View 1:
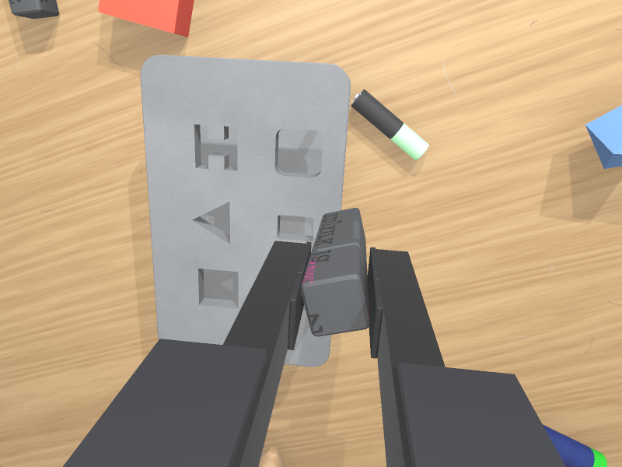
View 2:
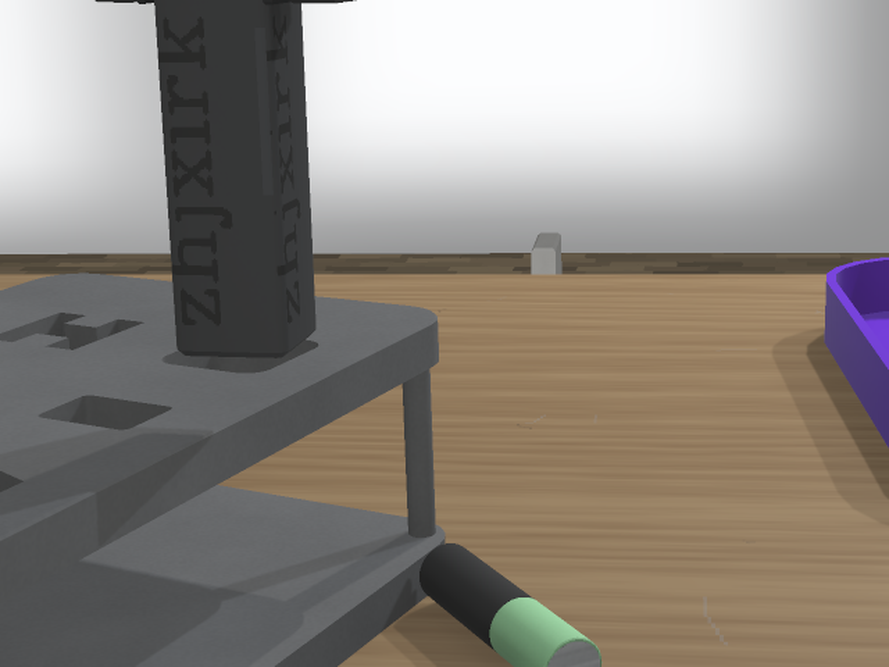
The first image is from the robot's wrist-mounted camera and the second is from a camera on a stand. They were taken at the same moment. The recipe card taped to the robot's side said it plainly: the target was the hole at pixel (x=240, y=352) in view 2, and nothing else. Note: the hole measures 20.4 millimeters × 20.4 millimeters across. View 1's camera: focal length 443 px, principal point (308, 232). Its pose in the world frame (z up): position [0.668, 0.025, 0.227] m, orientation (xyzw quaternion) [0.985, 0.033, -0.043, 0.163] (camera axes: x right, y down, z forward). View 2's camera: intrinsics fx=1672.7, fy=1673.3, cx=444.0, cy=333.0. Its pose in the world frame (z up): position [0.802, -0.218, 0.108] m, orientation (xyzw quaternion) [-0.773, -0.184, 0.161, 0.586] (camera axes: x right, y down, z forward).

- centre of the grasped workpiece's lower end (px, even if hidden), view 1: (344, 228)
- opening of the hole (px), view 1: (298, 153)
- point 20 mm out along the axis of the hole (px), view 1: (292, 161)
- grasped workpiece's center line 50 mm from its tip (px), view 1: (339, 270)
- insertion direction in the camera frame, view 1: [0.10, -0.32, 0.94]
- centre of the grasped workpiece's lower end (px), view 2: (248, 344)
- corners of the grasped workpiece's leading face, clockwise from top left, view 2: (182, 355), (217, 332), (311, 334), (281, 358)
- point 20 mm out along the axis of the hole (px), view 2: (232, 231)
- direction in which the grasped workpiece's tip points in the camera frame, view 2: [0.03, 0.97, 0.23]
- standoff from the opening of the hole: 11 mm
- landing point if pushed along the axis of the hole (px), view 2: (253, 419)
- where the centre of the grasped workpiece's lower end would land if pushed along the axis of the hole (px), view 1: (344, 220)
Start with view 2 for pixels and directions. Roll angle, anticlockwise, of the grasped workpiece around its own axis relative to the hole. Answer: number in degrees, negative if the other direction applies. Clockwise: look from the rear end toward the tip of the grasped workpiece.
+16
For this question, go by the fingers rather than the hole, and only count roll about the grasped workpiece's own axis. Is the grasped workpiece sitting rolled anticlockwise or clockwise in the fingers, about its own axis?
anticlockwise
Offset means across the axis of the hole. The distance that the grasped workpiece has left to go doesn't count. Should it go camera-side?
No.
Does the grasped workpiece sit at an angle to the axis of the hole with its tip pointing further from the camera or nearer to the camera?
nearer
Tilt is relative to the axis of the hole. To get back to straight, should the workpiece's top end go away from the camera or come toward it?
Toward
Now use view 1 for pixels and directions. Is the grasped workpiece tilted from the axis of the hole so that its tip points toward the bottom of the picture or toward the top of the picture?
down
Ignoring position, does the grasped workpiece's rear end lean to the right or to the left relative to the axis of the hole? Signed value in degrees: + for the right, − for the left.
-1
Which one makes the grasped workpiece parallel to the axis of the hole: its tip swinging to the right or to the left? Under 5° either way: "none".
none
